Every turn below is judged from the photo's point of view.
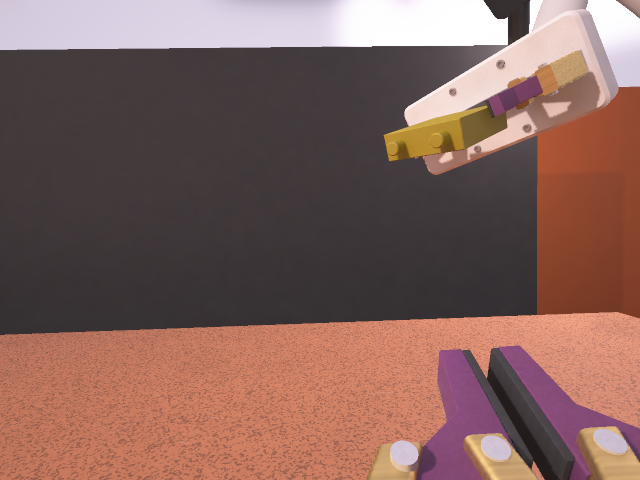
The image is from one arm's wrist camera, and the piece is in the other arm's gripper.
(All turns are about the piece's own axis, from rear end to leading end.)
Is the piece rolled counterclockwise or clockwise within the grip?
Clockwise
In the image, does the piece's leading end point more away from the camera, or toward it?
Toward
